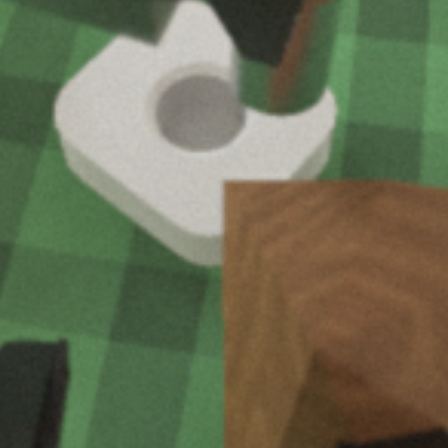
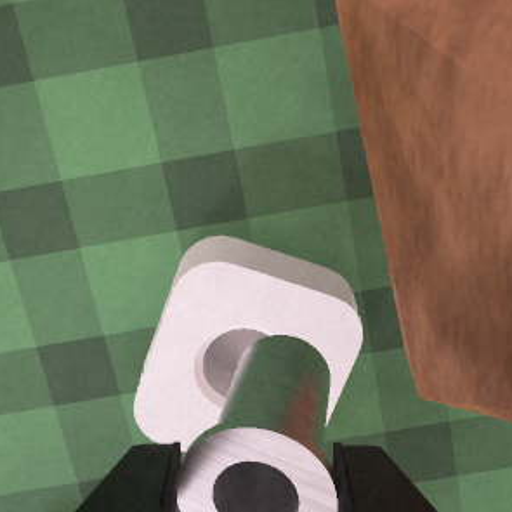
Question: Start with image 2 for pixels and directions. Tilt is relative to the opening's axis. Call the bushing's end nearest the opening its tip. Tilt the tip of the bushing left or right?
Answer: Left
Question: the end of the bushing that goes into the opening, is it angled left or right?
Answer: right
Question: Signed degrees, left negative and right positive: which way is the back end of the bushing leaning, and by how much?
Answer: -9.3°
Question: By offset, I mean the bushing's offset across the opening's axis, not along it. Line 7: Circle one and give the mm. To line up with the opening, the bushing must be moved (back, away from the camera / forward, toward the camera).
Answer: Back, away from the camera, 17 mm
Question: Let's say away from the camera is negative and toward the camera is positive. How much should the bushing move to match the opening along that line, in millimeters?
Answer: -17 mm
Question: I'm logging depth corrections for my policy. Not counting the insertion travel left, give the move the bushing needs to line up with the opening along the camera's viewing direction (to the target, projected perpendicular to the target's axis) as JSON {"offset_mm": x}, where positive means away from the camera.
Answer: {"offset_mm": 17}
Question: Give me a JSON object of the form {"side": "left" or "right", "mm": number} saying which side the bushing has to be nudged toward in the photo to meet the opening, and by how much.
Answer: {"side": "left", "mm": 8}
